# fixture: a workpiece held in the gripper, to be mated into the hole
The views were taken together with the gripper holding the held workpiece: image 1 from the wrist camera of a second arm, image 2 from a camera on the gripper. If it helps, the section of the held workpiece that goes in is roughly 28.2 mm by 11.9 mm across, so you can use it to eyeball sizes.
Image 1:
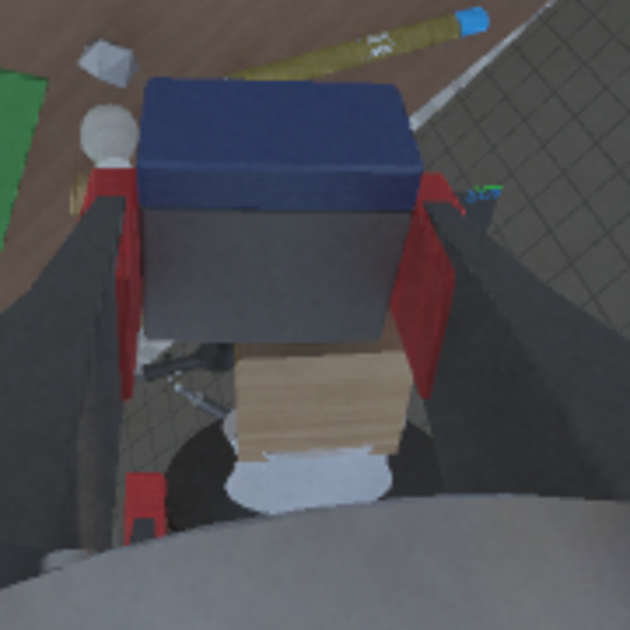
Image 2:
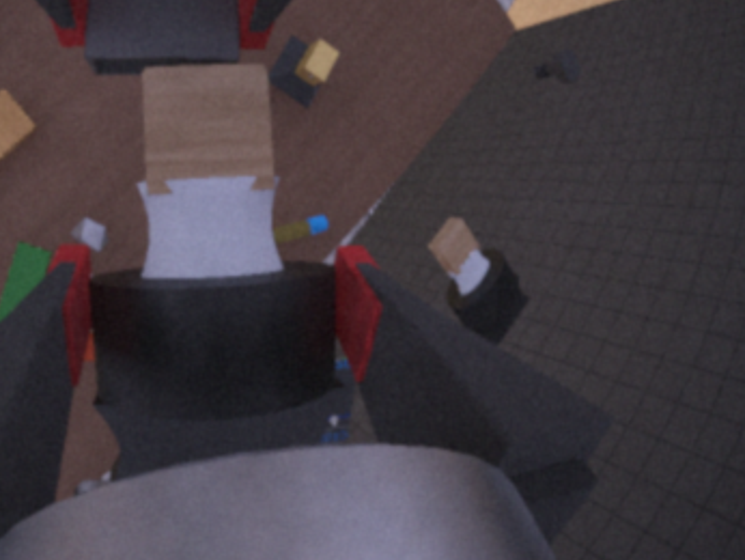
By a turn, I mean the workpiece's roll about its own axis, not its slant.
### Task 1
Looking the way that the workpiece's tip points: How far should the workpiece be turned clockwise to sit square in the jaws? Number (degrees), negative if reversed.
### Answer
0
